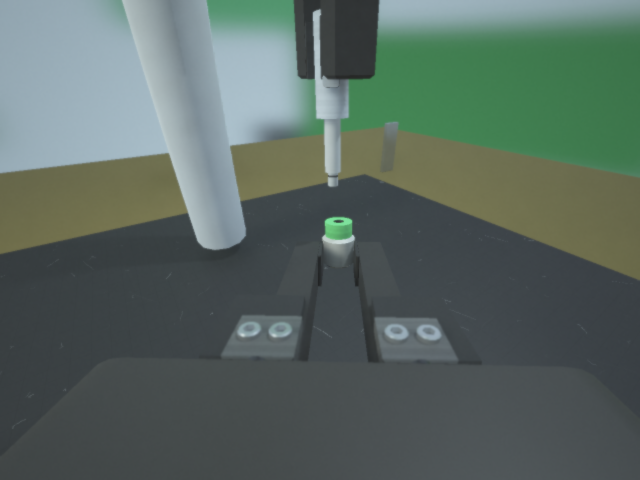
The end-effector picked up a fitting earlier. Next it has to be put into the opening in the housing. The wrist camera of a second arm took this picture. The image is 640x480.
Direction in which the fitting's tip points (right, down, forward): [0.02, 0.90, 0.44]
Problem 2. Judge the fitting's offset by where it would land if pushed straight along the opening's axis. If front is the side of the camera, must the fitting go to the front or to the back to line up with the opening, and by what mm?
To the back, 3.3 mm.
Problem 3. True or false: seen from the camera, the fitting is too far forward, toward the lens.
True
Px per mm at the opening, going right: 1.9
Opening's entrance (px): (338,221)
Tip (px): (333,185)
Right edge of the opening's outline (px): (343,221)
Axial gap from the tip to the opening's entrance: 19.4 mm
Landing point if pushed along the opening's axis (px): (333,223)
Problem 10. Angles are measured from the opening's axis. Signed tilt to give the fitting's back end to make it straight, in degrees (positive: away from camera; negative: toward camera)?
+5°
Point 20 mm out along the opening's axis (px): (338,182)
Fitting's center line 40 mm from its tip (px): (332,93)
